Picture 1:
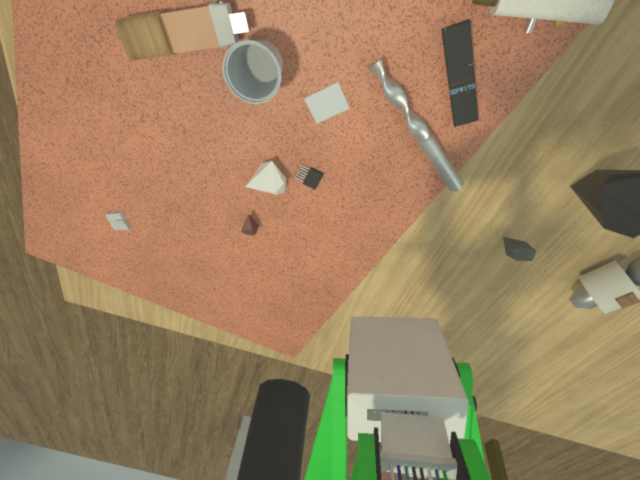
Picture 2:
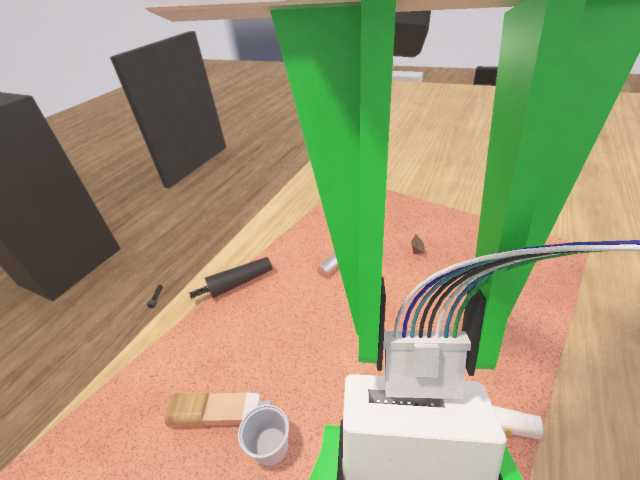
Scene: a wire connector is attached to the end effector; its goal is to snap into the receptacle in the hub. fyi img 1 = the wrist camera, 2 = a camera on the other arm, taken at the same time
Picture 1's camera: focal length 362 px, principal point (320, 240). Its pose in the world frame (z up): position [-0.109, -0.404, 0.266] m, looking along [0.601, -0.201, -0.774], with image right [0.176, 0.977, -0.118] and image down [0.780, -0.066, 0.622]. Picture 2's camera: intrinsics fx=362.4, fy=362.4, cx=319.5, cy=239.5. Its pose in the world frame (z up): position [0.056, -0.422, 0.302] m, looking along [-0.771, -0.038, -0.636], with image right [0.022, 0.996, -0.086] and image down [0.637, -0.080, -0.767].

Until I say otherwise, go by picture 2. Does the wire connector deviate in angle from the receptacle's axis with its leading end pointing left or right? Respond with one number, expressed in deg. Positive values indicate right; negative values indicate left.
3
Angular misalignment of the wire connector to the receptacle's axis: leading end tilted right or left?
Right
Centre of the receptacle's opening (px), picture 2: (405, 398)
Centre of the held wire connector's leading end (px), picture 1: (411, 419)
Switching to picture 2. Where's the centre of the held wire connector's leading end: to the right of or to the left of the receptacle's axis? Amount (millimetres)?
Right, 4.1 mm
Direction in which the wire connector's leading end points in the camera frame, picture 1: [0.15, -0.31, 0.94]
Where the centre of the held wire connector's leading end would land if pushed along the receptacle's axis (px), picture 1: (410, 415)
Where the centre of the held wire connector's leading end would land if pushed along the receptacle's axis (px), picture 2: (422, 397)
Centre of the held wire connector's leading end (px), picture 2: (422, 392)
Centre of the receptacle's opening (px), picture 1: (397, 416)
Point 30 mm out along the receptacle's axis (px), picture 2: (413, 297)
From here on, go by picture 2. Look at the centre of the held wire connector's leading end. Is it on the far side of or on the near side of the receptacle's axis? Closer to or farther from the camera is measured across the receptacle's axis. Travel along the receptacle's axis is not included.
Far side
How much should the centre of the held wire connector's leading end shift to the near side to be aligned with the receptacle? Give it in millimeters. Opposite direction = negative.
1.4
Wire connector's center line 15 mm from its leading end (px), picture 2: (424, 343)
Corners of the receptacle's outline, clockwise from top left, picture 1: (366, 408), (428, 411), (427, 423), (366, 420)
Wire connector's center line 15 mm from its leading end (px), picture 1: (416, 461)
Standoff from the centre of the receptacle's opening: 1.7 mm
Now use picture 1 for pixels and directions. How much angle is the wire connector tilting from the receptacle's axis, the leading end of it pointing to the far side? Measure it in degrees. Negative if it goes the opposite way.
1
